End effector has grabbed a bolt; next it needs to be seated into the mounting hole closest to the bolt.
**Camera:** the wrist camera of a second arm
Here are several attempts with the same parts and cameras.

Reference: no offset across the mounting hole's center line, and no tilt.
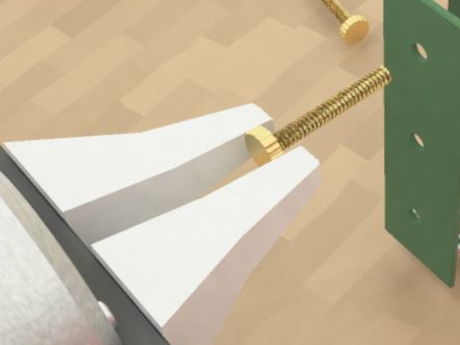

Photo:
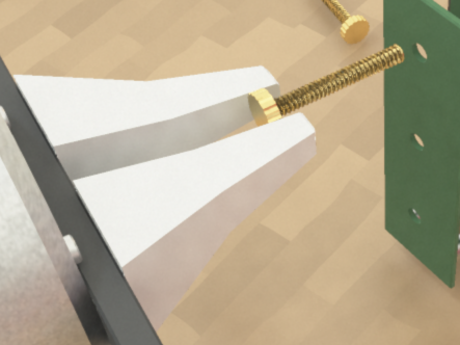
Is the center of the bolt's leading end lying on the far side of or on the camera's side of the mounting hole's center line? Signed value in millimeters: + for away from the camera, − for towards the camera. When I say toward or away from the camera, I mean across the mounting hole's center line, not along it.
-2.7
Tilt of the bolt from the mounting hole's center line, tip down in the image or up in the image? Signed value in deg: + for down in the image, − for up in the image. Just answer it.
7.2
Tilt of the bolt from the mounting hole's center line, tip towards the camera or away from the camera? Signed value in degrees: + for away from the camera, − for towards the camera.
-5.6
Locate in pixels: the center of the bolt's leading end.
(399, 52)
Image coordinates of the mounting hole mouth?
(419, 52)
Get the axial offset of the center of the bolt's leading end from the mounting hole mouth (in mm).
5.4 mm

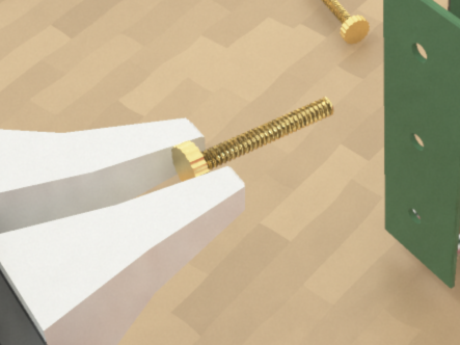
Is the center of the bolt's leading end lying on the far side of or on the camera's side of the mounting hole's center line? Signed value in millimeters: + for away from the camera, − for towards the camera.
-0.8
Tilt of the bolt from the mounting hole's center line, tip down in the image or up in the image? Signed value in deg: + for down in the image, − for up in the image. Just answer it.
7.4
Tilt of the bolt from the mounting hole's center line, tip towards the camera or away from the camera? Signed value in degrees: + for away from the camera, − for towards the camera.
2.8
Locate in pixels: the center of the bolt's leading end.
(328, 105)
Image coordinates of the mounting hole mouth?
(419, 52)
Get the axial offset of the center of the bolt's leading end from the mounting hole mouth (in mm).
24.2 mm

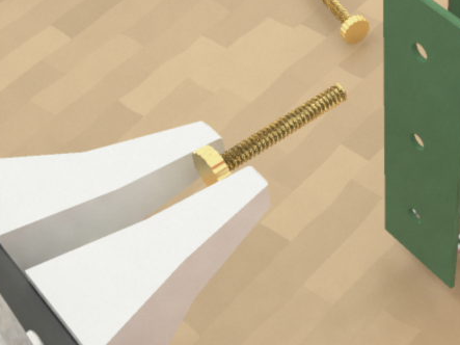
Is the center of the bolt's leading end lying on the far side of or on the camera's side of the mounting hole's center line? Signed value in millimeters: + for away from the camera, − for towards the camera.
-0.8
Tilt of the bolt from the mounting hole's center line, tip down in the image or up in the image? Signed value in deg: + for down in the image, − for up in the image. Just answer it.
0.5
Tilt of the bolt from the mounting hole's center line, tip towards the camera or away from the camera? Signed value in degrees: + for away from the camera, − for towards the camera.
-0.5
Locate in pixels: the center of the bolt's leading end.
(341, 91)
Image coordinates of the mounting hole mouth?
(419, 52)
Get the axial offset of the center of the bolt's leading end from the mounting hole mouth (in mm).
20.2 mm

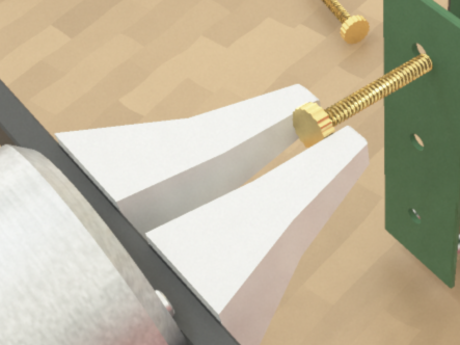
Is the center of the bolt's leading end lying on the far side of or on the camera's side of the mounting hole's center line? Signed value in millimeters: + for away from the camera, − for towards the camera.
-1.7
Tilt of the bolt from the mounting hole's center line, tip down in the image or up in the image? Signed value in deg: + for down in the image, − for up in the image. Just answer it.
2.1
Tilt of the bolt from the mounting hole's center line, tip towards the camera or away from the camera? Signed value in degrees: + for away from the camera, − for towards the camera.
6.2
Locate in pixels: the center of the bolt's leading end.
(426, 61)
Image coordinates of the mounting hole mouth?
(419, 52)
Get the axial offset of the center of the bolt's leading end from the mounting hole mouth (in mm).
0.6 mm

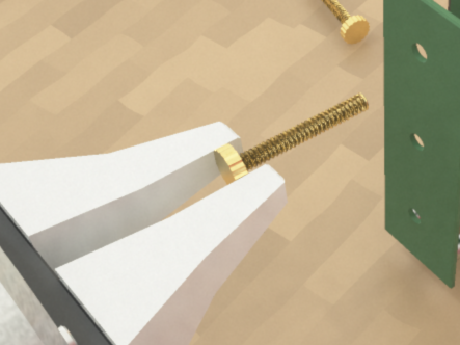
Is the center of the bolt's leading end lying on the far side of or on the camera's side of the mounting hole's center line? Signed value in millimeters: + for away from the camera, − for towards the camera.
2.9
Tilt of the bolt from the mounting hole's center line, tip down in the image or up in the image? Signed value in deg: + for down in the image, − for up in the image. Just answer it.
5.3
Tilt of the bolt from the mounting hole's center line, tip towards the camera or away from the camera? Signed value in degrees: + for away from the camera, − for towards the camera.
-4.5
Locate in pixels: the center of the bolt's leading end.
(363, 101)
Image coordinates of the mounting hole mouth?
(419, 52)
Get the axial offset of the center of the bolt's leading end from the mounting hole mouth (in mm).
15.3 mm
